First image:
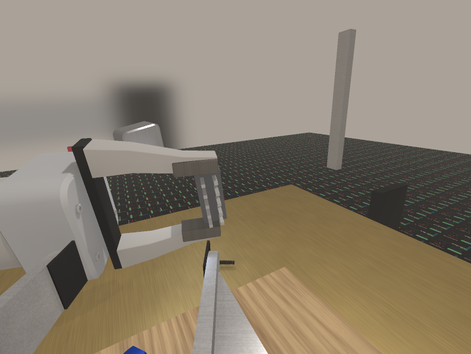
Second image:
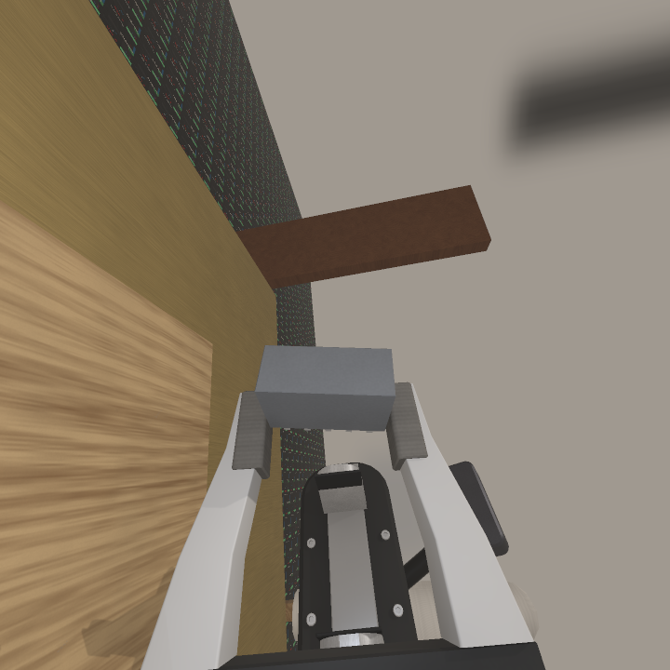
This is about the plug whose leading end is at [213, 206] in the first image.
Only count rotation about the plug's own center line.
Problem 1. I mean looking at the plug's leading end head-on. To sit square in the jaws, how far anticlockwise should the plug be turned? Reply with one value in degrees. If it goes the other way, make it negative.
-6
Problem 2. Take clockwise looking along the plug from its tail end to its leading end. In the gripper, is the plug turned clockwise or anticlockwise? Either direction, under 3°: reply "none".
clockwise
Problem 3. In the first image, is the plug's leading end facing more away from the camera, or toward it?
toward
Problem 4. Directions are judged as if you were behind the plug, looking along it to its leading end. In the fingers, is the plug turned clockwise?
yes
